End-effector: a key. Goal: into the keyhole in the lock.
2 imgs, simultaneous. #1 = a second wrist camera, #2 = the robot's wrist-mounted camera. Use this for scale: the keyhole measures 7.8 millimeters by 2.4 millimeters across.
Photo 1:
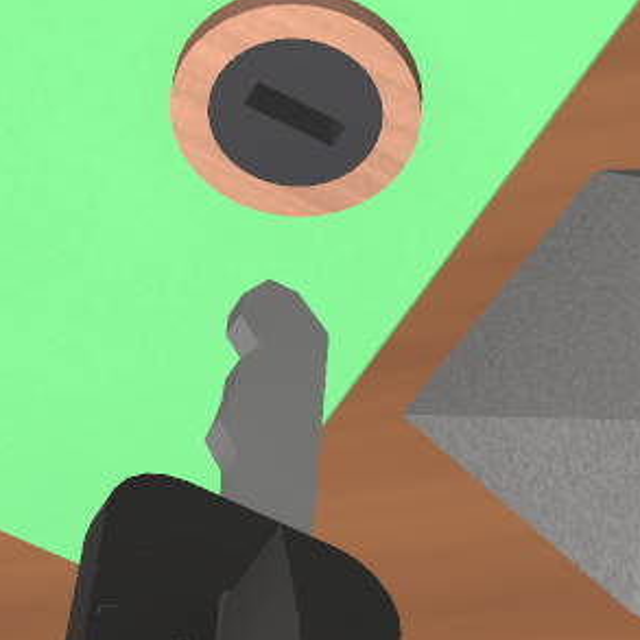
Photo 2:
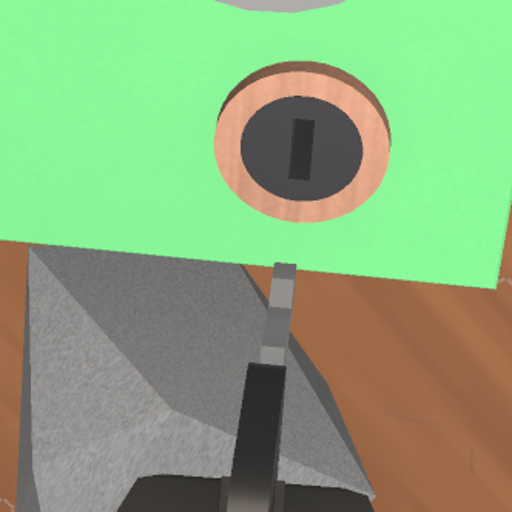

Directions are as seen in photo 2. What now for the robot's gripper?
It's lined up and straight, so slide it straight in.
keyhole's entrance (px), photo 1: (295, 114)
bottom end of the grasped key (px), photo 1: (276, 295)
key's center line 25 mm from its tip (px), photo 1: (249, 541)
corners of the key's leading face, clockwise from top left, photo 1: (269, 278), (298, 292), (283, 313), (254, 299)
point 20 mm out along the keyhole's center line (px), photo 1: (279, 267)
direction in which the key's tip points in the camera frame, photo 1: [0.07, -0.61, 0.79]
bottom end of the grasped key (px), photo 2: (285, 272)
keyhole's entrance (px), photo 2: (301, 149)
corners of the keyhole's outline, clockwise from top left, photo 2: (293, 118), (314, 120), (309, 180), (288, 178)
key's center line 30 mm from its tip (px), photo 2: (257, 476)
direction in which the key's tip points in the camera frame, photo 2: [0.08, -0.58, 0.81]
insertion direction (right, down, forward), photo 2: [0.08, -0.58, 0.81]
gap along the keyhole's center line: 2.3 cm
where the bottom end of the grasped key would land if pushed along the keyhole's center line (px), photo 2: (301, 149)
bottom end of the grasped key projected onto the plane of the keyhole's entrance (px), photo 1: (295, 113)
